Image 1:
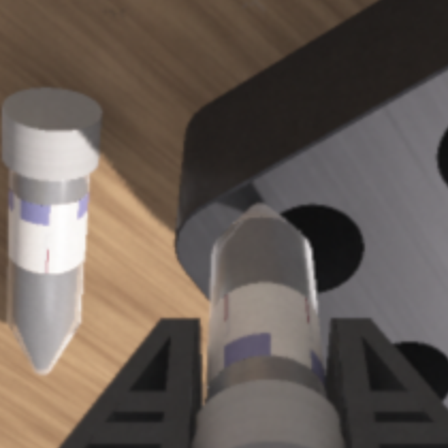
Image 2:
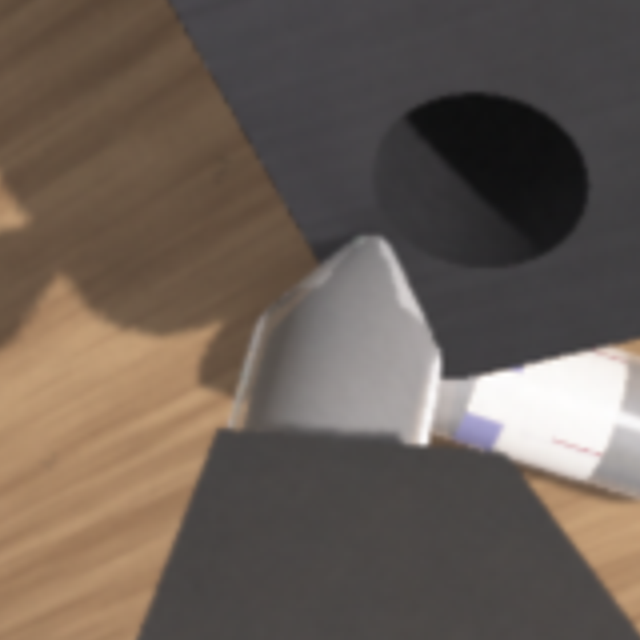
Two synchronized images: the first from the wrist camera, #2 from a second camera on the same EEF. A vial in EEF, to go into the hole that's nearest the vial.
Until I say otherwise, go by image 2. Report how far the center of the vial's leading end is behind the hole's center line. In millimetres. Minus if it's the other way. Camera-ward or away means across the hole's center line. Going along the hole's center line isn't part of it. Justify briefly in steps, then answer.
Image 2: tip at [369, 252], hole at [479, 183]
Image 1: tip at [259, 213], hole at [310, 250]
Let g be the gap along the axis, d the offset away from image 2's camera, and s the offset to the right in image 2
s ≈ -7.1 mm
In image 2 it looks 6.6 mm out along the axis: 0.6 g + 0.8 d + 0.03 s = 6.6
In image 1 it looks -6.8 mm across the axis (right is positive): -0.99 d - 0.12 s = -6.8
Solving: g = 1.0 mm, d = 7.7 mm
Answer: 7.7
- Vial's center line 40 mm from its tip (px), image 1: [265, 392]
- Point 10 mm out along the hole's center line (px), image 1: [314, 288]
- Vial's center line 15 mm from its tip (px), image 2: [339, 382]
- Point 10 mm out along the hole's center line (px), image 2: [465, 267]
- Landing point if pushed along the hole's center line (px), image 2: [371, 244]
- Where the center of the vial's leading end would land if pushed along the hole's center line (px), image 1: [259, 210]
